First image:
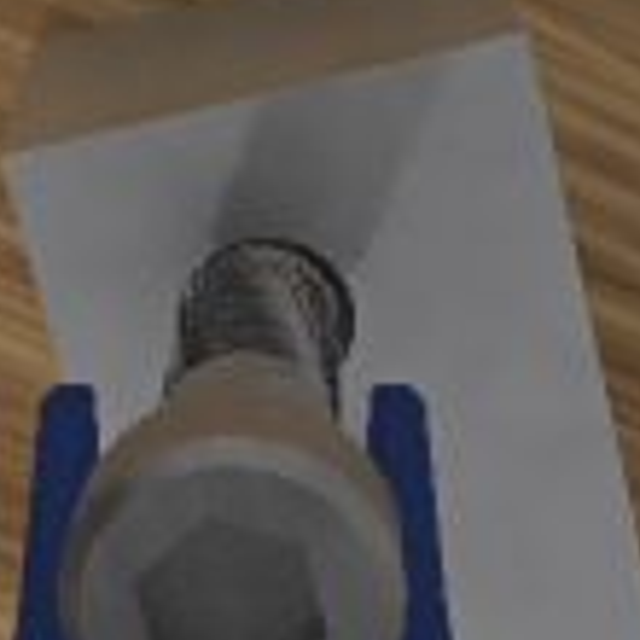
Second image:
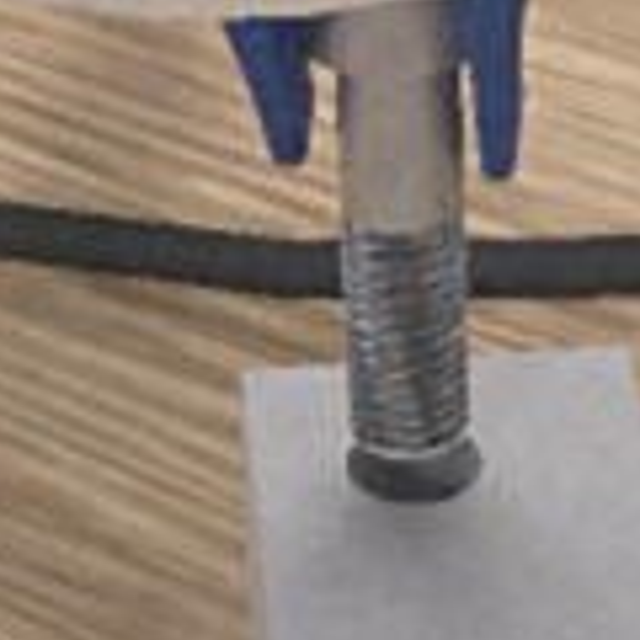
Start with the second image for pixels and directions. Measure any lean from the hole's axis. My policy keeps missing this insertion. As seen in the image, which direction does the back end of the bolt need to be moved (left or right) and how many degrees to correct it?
Right, 1.7 degrees

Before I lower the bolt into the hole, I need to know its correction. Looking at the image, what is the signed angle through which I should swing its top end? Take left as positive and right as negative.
-1.7°

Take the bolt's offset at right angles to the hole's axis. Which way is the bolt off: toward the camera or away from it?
Away from the camera, 1.0 mm.

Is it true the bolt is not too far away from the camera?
No

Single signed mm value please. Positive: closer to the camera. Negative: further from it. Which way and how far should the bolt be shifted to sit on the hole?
1.0

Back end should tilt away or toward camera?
toward

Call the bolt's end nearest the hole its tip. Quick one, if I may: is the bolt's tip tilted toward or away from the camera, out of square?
Toward

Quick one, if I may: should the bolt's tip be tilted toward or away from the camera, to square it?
Away
